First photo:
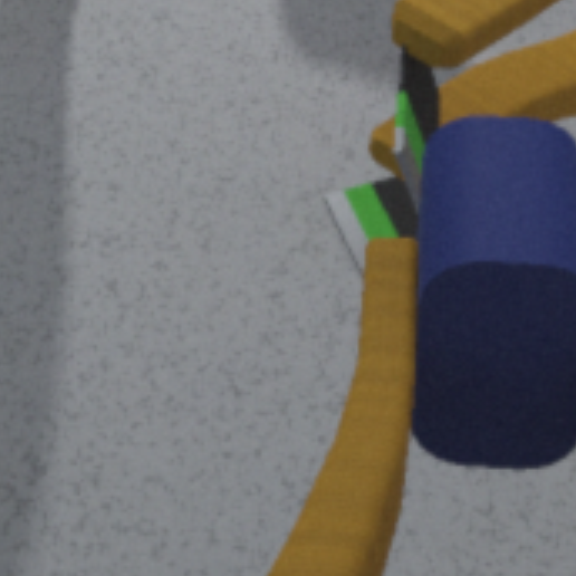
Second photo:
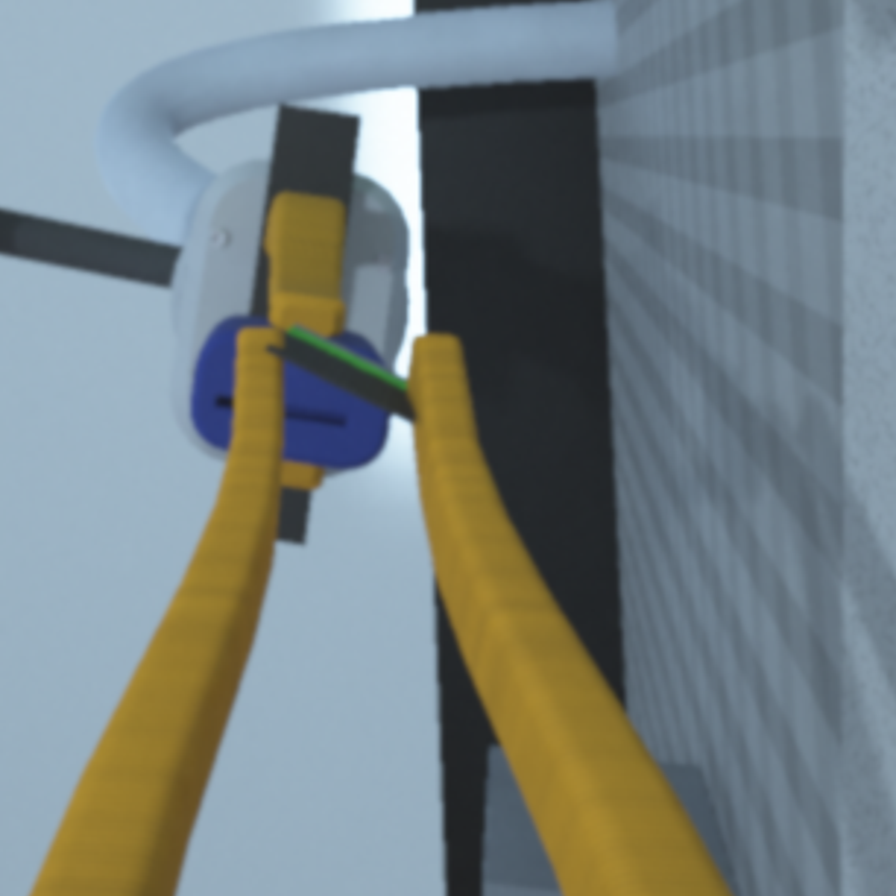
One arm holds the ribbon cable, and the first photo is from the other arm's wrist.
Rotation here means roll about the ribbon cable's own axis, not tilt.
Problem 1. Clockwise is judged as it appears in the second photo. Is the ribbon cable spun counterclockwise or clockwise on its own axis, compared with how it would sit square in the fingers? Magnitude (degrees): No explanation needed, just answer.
Clockwise, 23°
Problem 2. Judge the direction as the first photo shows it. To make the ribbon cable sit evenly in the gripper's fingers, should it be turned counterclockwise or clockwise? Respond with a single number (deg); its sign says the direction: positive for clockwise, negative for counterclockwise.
23
